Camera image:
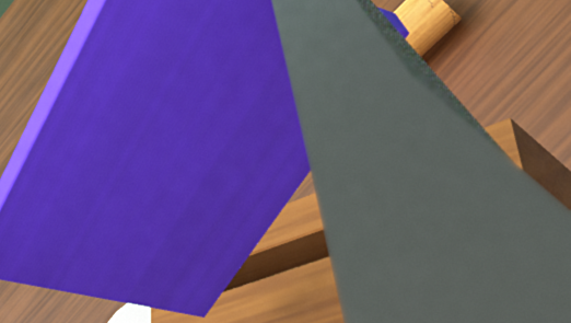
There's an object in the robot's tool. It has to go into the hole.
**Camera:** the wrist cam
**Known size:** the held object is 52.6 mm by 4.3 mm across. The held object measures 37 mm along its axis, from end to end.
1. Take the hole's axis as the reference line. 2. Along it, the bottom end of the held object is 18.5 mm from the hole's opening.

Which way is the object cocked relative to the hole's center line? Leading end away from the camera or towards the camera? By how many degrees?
towards, 13.1 degrees

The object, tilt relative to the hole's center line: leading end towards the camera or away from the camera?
towards

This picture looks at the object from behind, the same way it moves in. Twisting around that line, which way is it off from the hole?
Counterclockwise.

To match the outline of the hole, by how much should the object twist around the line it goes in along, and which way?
Clockwise, 21.0°.

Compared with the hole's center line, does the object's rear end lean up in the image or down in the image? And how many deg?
down, 14.2 degrees

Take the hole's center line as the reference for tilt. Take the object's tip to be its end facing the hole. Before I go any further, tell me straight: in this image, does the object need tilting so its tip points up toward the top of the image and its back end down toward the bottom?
No

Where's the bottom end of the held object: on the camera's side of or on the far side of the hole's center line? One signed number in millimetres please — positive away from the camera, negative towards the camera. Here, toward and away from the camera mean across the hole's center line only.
-6.1
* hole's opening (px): (317, 244)
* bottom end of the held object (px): (292, 180)
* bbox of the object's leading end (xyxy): [198, 13, 410, 317]
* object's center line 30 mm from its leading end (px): (90, 128)
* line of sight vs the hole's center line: 39.9 degrees
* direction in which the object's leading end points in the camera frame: [0.90, 0.24, 0.37]
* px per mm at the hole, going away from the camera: 5.2
